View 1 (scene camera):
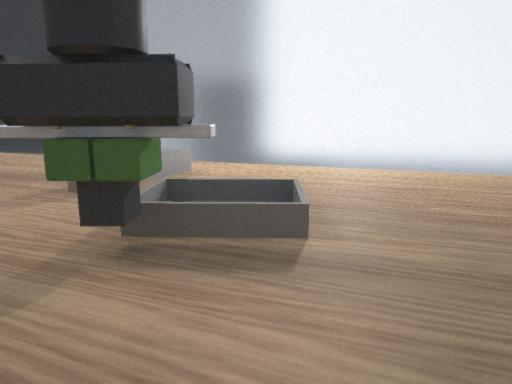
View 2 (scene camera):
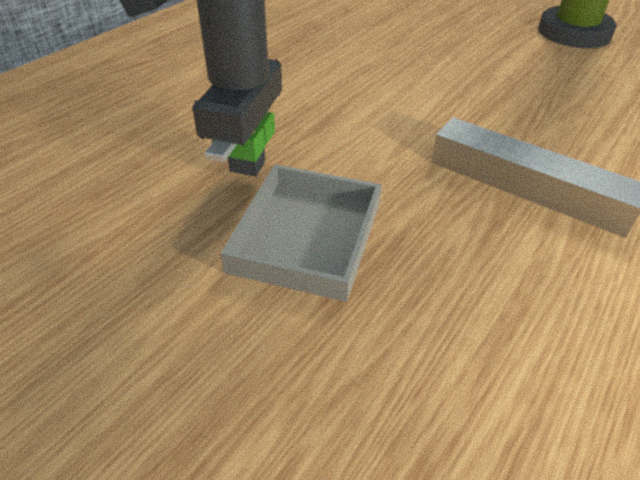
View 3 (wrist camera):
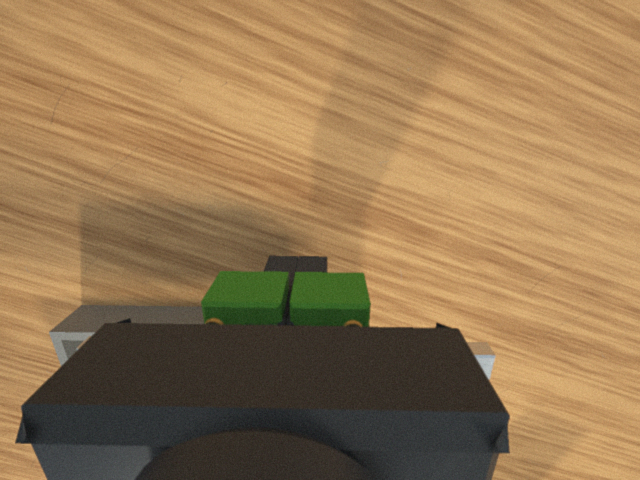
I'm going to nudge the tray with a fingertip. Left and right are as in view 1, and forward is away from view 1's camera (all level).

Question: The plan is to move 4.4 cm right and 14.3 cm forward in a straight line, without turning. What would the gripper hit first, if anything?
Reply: The tray
